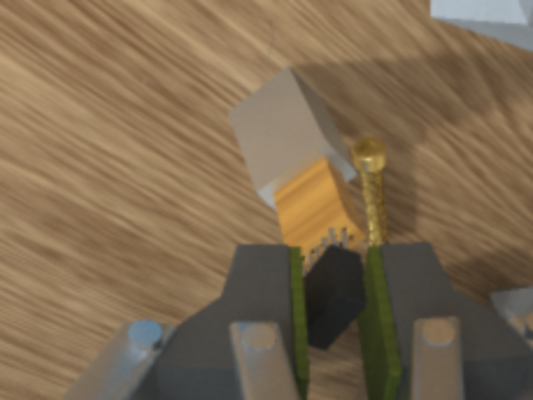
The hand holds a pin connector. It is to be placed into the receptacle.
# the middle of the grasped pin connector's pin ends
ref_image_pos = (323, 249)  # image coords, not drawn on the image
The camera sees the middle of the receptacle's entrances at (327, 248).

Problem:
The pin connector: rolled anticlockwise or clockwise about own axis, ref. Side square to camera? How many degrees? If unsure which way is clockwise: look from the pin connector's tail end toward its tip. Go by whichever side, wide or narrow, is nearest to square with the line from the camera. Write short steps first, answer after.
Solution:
Across its tip, its midline runs from (314, 247) to (331, 252)
Square to the camera, that would run from (313, 250) to (333, 248)
So it's rolled about 33° clockwise
Answer: 33° clockwise

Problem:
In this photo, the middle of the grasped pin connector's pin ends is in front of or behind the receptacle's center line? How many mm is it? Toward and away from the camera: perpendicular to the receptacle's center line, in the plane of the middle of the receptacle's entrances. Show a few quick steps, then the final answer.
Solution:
Tip at (323, 249), receptacle at (327, 248)
Gap along the axis ≈ 10.3 mm
Pushed straight in, it lands at (313, 217)
Its miss has a component of 33.7 px toward the viewer
Scale that way ≈ 3.97 px/mm
Offset = 33.7 / 3.97 = 8.5 mm
Answer: 8.5 mm in front

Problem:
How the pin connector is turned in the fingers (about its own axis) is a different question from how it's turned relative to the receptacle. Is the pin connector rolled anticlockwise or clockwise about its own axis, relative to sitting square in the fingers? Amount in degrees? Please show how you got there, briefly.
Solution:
Across its tip, its midline runs from (314, 247) to (331, 252)
Square in the fingers, that would run from (313, 249) to (333, 249)
So it's rolled about 25° clockwise
Answer: 25° clockwise

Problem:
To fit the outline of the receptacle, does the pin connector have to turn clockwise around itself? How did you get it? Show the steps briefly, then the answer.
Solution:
Across its tip, its midline runs from (314, 247) to (331, 252)
Matched to the receptacle, that would run from (317, 244) to (329, 254)
So it's rolled about 25° anticlockwise
Answer: yes

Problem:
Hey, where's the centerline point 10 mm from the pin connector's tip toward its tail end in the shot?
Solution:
(327, 289)

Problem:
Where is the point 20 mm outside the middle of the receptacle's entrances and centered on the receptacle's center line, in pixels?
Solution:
(349, 315)

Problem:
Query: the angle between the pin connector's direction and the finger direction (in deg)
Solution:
0

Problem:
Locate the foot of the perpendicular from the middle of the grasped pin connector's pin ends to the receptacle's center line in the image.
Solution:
(338, 281)
